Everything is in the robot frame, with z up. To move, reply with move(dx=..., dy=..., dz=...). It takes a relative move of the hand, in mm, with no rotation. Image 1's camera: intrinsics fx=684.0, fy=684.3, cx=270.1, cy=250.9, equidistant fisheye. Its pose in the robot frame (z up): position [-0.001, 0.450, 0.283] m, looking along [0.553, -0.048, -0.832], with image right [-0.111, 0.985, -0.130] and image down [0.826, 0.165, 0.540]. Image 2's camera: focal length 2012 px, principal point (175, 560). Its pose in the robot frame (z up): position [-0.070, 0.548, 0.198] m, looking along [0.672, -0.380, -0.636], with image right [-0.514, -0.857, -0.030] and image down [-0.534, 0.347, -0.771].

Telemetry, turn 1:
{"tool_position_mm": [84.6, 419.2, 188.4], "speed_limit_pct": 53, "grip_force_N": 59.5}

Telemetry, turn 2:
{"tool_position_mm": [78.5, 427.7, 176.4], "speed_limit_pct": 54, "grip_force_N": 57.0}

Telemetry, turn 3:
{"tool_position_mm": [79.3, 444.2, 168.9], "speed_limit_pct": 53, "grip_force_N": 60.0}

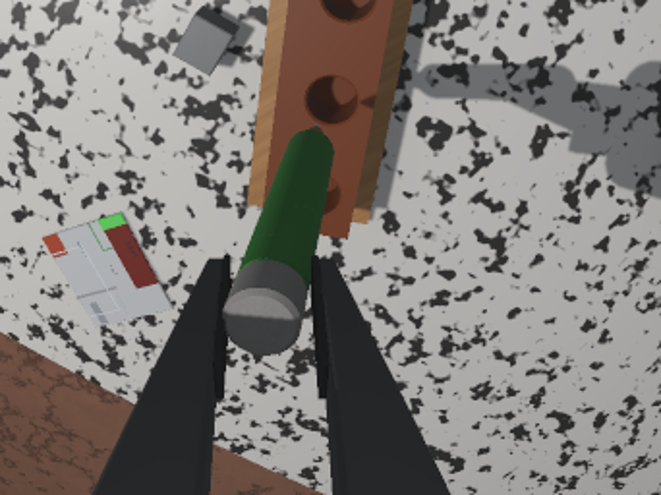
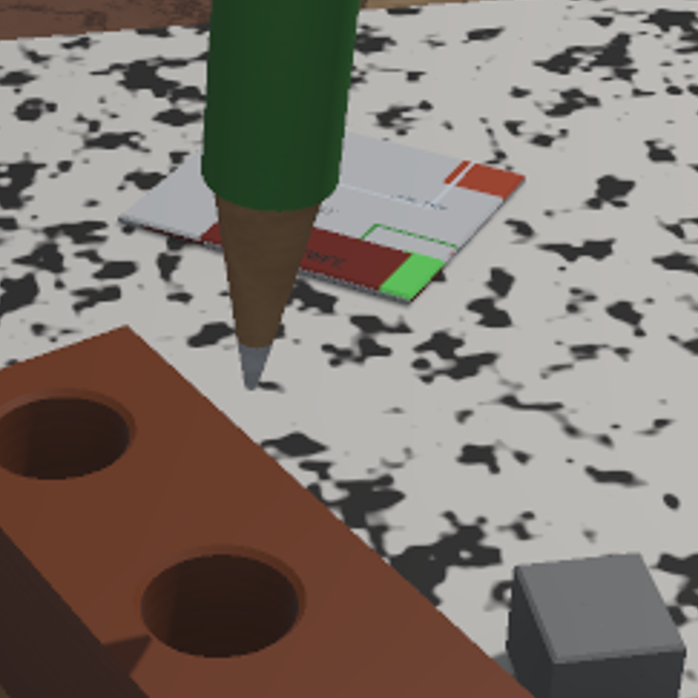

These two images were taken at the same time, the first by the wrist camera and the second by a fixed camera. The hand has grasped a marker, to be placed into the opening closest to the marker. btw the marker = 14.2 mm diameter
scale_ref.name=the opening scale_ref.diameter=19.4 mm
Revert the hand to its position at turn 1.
move(dx=5.3, dy=-25.0, dz=19.5)

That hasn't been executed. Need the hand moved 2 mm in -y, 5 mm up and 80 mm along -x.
move(dx=-80.0, dy=-2.0, dz=5.0)

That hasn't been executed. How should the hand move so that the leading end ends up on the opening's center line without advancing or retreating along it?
move(dx=1.9, dy=3.6, dz=0.0)
